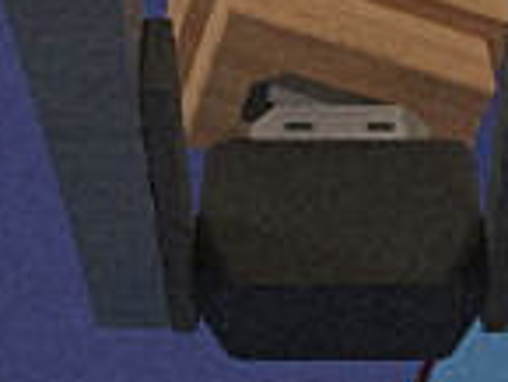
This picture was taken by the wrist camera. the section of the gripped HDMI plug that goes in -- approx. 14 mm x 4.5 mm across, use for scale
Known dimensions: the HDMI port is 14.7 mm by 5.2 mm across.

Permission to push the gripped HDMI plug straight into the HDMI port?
No. Twist the gripped HDMI plug 20° clockwise, as seen from its rear end. Then push it straight in.

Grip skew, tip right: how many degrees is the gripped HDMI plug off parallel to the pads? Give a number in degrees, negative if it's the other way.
0

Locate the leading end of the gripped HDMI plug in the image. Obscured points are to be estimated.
x=339, y=129

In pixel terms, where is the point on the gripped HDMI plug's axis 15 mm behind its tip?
x=339, y=219

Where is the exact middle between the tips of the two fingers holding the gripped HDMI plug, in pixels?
x=339, y=303

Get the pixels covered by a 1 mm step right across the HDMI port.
12.6

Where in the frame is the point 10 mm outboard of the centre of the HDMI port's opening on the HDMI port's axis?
x=339, y=176

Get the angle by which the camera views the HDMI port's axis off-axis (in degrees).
26

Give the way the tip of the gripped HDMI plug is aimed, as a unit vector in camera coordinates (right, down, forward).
[0.00, -0.53, 0.85]

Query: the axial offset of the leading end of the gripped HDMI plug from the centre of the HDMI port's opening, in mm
1.8

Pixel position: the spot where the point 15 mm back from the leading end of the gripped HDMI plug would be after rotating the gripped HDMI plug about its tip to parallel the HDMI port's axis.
x=344, y=221

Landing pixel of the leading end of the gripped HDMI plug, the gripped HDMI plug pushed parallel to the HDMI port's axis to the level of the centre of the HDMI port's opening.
x=339, y=120
